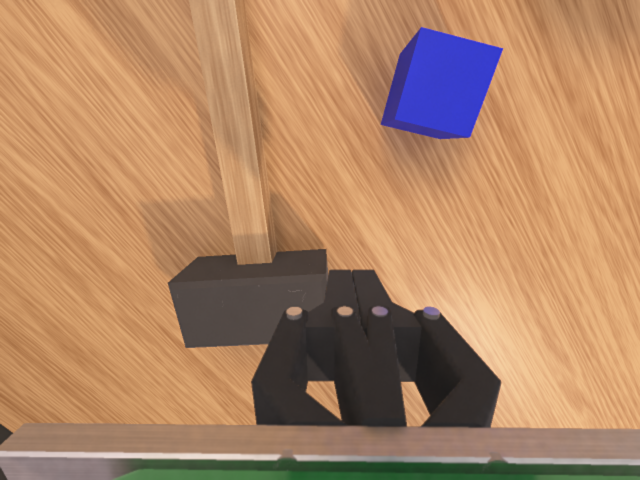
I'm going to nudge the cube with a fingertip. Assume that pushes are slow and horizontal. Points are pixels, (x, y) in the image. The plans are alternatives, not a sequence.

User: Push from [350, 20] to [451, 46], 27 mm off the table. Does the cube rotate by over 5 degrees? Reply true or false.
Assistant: true

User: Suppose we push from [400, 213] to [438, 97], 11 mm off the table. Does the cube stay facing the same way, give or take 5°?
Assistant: No

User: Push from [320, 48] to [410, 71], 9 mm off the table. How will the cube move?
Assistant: It slides, and turns clockwise by about 15° (seen from above).
